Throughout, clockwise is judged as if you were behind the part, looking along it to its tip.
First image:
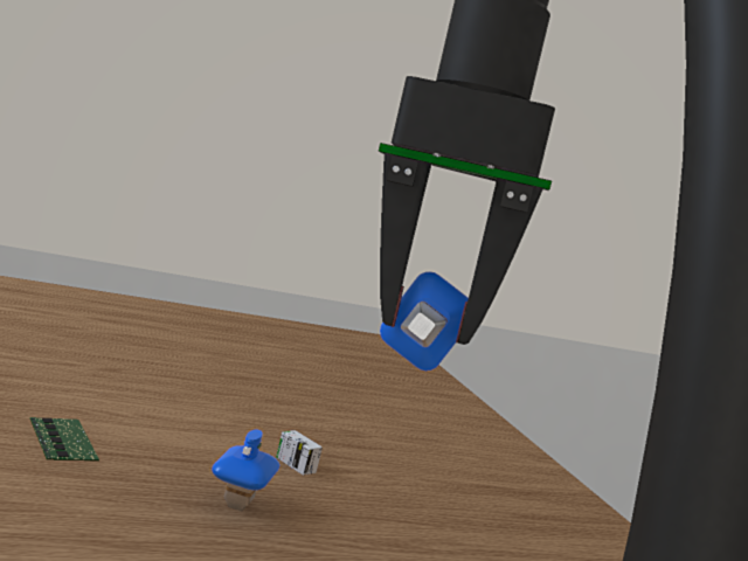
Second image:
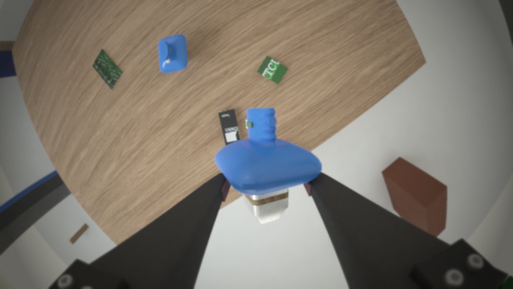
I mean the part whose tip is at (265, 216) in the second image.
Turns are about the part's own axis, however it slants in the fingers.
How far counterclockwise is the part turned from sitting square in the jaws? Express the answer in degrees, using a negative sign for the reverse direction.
24
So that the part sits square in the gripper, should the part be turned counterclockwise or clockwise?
Clockwise
